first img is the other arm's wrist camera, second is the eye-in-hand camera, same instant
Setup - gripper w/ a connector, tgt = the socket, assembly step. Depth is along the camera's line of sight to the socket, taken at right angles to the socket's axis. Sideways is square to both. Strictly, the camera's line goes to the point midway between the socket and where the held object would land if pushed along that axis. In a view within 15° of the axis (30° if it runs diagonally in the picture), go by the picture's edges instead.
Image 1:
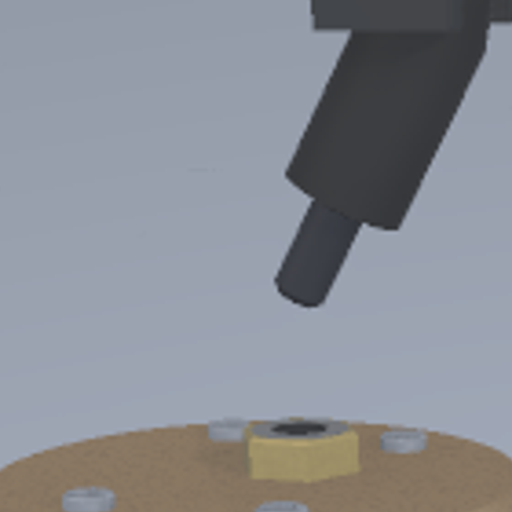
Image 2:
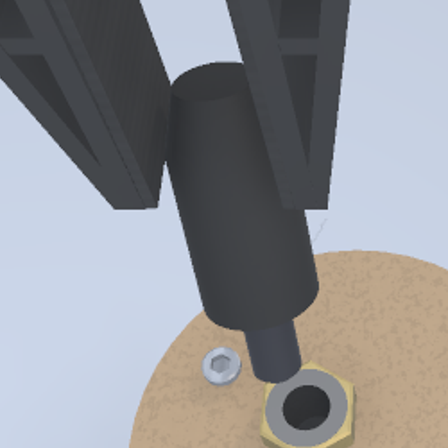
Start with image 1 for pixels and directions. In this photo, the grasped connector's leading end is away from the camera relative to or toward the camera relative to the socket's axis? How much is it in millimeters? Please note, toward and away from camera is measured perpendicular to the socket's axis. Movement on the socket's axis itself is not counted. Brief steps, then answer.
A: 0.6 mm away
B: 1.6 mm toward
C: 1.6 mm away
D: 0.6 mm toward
Image 1: tip at [295, 298], socket at [299, 428]
Image 2: tip at [278, 371], socket at [306, 407]
Let g be the gap along the axis, d the offset away from image 1's camera, and s the offset to the right in image 1
s ≈ 0.0 mm
In image 1 it looks 13.0 mm out along the axis: 0.98 g + 0.21 d = 13.0
In image 2 it looks -1.6 mm across the axis (right is positive): -1.0 d - 0.04 s = -1.6
Solving: g = 12.9 mm, d = 1.6 mm
Final answer: C

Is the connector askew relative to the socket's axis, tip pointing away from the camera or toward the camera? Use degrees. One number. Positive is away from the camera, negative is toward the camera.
7

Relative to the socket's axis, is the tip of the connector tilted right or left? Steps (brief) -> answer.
Tip at [295, 298]
20 mm back along its center line: [382, 118]
If it were straight, that would be at [289, 95]
The difference has a component of 91.8 px right
At about 10.25 px/mm, that's 91.8 / 10.25 = 9.0 mm
Its rear end leans asin(9.0 / 20) = 27° that way, so its tip points left
Final answer: left
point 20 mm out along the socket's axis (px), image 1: [293, 230]
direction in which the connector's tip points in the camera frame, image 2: [0.09, 0.84, 0.53]
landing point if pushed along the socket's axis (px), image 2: [293, 412]
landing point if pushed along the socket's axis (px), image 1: [299, 425]
